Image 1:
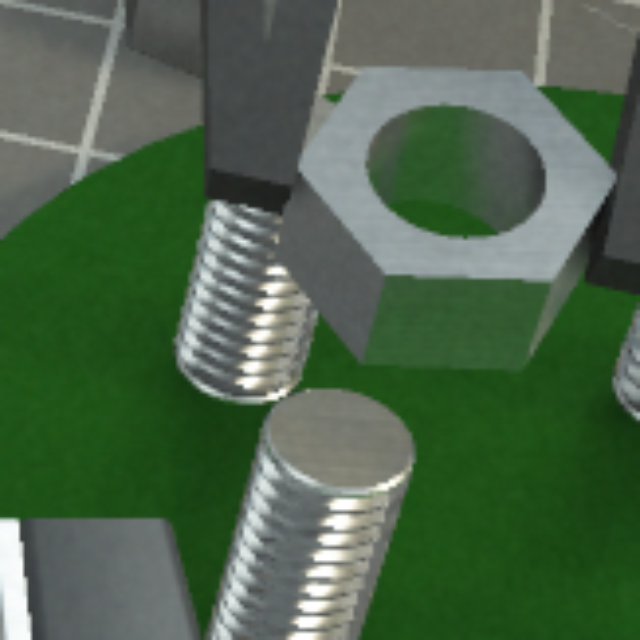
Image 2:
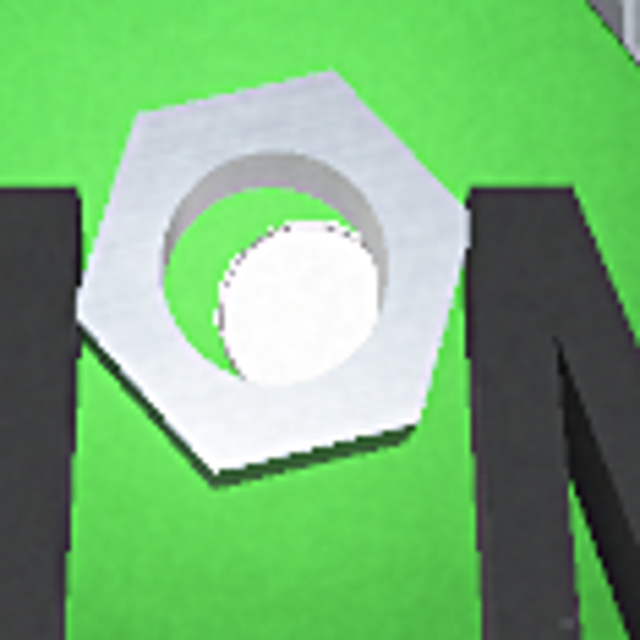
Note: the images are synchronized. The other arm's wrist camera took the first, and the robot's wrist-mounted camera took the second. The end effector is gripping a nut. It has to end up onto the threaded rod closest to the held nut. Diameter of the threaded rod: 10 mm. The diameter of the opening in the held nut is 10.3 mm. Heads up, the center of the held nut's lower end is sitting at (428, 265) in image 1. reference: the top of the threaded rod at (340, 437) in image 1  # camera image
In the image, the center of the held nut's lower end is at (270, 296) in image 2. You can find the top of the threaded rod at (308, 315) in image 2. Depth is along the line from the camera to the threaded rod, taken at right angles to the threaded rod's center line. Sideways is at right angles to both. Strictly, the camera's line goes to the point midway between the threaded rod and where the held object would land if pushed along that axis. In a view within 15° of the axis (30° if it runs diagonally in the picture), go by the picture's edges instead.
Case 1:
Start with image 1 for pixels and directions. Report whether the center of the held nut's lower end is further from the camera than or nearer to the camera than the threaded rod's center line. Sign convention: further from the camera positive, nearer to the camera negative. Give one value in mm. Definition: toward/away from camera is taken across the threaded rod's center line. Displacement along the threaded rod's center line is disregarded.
-0.8
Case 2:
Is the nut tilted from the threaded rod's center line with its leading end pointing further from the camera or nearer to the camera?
Further
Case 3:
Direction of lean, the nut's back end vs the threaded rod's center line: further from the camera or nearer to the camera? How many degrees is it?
Nearer, 9°
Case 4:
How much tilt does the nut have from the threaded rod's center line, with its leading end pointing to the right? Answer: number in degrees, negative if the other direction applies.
1
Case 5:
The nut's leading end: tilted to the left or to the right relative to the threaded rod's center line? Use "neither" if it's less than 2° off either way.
neither
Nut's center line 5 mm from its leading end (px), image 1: (444, 210)
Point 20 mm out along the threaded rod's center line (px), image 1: (410, 199)
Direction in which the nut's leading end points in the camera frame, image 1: [0.02, 0.60, 0.80]
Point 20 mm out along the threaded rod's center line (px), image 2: (314, 318)
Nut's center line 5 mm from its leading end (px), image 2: (273, 278)
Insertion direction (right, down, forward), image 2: [0.00, 0.23, 0.97]
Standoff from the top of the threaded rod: 16.2 mm
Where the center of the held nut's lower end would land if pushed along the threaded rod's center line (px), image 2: (270, 296)
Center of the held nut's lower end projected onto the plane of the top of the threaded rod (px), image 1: (370, 455)
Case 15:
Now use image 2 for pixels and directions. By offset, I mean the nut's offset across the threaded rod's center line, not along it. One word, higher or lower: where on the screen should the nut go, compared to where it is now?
lower
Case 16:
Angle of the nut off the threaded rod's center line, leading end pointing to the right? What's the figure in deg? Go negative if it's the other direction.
-1
